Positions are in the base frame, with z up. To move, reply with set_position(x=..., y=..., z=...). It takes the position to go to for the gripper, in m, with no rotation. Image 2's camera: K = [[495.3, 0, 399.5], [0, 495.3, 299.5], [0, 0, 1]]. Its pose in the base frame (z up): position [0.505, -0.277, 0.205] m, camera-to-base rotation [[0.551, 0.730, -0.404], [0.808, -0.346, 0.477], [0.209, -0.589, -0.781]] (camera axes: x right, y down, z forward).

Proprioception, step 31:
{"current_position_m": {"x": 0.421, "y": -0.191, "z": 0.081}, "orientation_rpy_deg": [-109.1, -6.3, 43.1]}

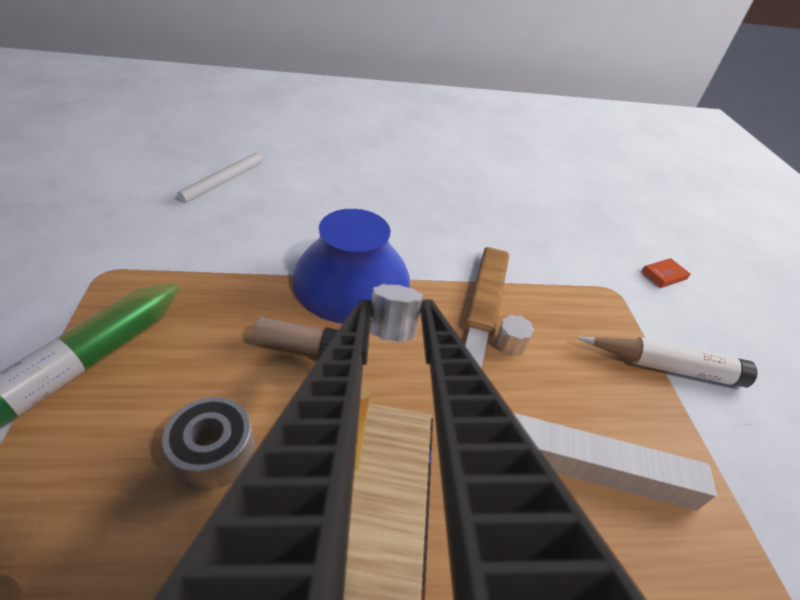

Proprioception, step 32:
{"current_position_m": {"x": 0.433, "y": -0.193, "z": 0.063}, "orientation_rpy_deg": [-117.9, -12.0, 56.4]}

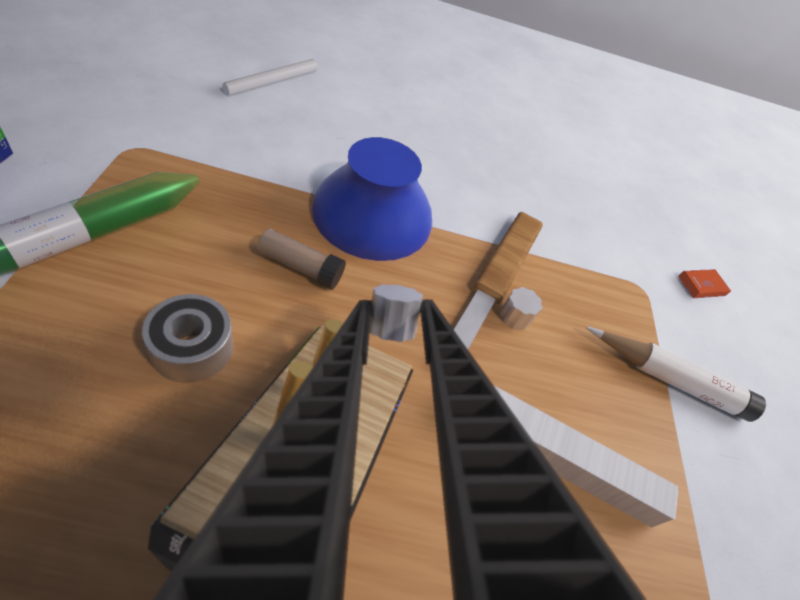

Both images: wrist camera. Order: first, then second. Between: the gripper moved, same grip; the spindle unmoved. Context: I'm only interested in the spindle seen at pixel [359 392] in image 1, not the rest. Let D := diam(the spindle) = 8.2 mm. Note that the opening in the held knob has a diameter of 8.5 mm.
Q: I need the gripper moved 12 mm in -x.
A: set_position(x=0.421, y=-0.193, z=0.063)
